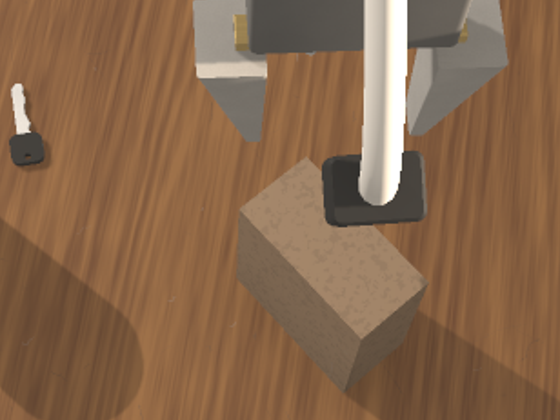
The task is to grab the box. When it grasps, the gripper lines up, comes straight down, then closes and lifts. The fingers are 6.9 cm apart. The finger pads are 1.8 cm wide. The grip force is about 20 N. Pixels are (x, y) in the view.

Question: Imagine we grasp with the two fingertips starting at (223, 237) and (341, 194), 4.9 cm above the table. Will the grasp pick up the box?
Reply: Yes.
